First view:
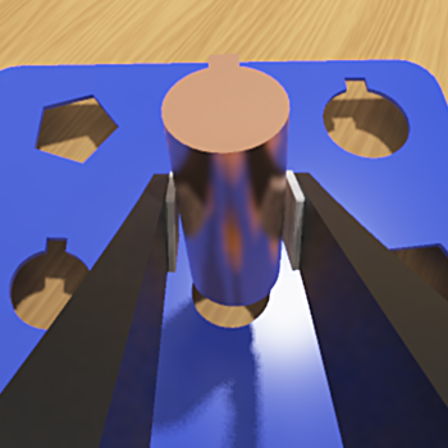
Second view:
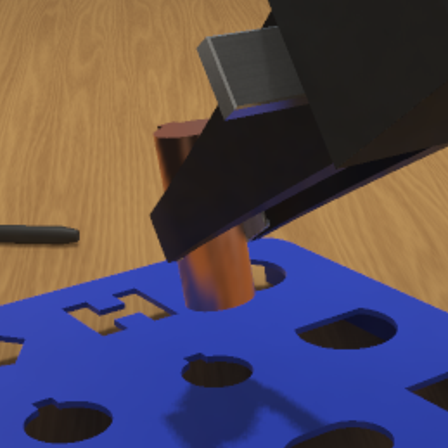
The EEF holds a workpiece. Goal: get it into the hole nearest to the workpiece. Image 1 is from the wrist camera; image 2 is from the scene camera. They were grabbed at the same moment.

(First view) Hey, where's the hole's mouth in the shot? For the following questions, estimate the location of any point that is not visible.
[231, 290]
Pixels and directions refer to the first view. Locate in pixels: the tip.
[235, 267]
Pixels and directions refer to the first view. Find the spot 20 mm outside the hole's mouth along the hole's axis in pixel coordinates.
[234, 262]
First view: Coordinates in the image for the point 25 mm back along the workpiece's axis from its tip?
[231, 207]
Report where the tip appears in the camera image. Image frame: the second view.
[220, 298]
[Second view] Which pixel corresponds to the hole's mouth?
[217, 371]
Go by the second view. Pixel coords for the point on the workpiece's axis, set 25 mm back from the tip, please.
[206, 221]
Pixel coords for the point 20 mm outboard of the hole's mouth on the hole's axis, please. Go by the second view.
[214, 314]
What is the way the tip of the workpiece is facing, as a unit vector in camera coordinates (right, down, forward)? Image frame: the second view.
[0.14, 0.92, 0.35]
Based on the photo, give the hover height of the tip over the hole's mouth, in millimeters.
27 mm
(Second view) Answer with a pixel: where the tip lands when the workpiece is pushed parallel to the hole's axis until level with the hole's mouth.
[223, 375]
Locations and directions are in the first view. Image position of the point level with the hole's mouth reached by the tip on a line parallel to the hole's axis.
[230, 303]
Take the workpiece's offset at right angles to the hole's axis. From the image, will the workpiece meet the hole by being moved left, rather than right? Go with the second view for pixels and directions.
Yes
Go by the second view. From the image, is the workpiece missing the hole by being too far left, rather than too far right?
No
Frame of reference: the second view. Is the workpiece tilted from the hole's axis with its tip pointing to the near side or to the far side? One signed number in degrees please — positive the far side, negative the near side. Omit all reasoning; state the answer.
-4
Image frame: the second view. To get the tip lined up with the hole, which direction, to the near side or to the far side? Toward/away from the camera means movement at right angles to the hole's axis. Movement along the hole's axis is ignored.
Far side
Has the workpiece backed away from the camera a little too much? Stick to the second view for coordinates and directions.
No
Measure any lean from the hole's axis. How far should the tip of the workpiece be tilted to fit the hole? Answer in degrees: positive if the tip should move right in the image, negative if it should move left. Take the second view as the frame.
-7°
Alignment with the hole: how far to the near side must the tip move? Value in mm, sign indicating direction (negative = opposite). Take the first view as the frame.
-4
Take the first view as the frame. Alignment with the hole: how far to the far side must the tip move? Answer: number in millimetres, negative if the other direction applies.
4
